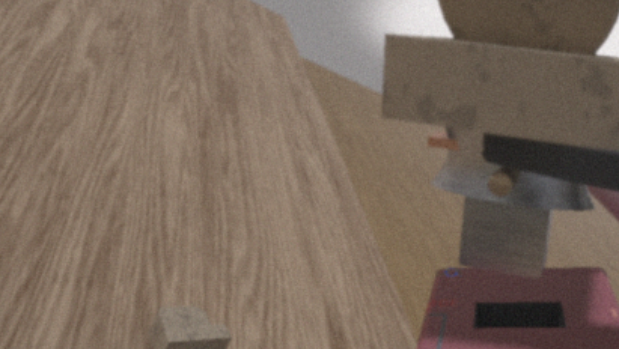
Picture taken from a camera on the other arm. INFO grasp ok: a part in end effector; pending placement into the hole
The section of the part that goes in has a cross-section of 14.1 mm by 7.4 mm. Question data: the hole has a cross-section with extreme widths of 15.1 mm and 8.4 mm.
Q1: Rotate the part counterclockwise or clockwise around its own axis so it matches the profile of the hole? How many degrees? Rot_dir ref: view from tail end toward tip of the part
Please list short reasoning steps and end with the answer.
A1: Across its tip, its midline runs from [465, 257] to [541, 271]
Matched to the hole, that would run from [464, 260] to [541, 268]
So it's rolled about 11° clockwise
Final answer: counterclockwise, 11°

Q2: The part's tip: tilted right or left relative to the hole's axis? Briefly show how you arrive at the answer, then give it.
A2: Tip at [503, 264]
30 mm back along its center line: [524, 88]
If it were straight, that would be at [501, 88]
The difference has a component of 22.7 px right
At about 6.44 px/mm, that's 22.7 / 6.44 = 3.5 mm
Its tail end leans asin(3.5 / 30) = 7° that way, so its tip points left
Final answer: left

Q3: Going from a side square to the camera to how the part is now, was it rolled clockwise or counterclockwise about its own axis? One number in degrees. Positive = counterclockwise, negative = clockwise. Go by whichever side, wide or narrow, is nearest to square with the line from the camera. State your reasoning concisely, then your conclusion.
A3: Across its tip, its midline runs from [465, 257] to [541, 271]
Square to the camera, that would run from [464, 260] to [541, 269]
So it's rolled about 9° clockwise
Final answer: -9
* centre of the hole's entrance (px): [519, 314]
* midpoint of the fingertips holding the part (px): [504, 126]
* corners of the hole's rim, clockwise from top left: [477, 303], [559, 302], [564, 326], [475, 327]
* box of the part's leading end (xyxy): [460, 251, 543, 279]
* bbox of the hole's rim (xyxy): [475, 302, 564, 327]
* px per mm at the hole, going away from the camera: 2.9
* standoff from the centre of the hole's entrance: 9.1 mm
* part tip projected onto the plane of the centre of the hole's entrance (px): [503, 311]
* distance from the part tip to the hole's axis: 3.0 mm
